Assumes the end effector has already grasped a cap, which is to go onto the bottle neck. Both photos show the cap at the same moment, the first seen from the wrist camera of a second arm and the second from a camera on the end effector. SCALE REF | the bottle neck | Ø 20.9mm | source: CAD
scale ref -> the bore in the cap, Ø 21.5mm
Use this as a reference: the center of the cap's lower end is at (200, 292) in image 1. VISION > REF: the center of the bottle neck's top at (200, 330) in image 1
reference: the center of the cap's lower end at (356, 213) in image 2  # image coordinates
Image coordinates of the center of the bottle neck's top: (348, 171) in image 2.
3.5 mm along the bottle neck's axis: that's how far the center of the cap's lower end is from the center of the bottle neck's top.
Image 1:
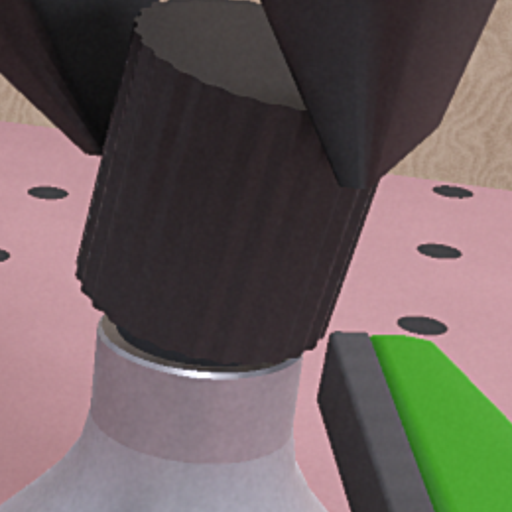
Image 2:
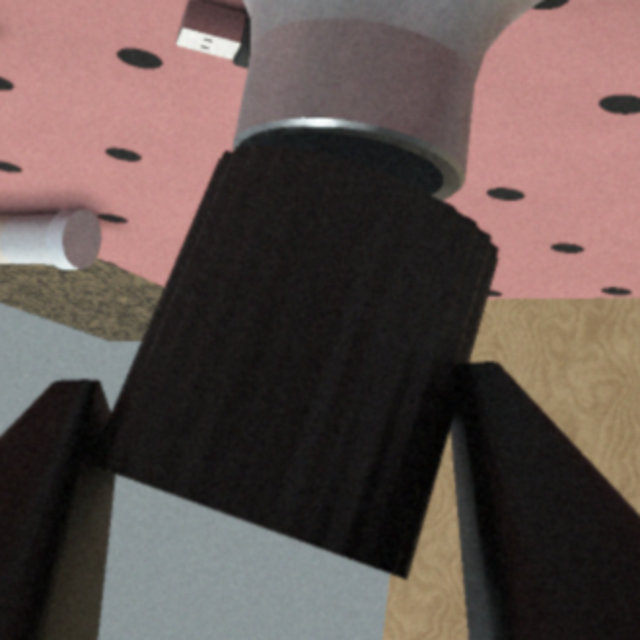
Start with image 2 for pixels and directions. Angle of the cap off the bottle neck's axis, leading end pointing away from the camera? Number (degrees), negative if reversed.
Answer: -1

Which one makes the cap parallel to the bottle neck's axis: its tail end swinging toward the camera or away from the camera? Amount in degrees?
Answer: toward, 1 deg

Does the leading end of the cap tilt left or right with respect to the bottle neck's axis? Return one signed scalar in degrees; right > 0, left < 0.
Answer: 11

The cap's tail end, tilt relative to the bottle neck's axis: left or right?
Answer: left

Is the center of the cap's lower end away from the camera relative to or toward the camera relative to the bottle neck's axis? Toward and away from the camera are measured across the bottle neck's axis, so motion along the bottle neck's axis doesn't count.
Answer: away

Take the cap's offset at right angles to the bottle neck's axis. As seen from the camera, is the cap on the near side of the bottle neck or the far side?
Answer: far

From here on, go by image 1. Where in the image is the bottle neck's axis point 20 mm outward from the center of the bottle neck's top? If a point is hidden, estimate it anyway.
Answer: (222, 138)

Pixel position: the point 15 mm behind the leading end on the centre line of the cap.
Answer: (240, 159)

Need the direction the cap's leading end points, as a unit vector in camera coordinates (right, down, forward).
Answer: [-0.17, 0.82, 0.55]

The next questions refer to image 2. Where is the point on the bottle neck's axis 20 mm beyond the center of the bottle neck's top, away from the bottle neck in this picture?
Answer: (313, 405)

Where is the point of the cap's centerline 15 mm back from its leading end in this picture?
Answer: (297, 381)

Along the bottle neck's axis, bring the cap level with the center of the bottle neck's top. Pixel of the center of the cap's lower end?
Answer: (362, 176)

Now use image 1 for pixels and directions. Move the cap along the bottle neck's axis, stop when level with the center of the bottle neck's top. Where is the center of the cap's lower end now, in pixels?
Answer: (197, 324)

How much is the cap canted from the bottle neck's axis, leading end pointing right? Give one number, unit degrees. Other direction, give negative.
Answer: -9

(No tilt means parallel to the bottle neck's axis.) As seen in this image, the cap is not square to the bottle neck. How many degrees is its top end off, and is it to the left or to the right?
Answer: 9 degrees, to the right

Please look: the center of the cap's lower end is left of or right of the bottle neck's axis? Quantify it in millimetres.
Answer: left, 0.4 mm

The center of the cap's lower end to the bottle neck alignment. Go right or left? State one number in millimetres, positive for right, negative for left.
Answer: 0.4
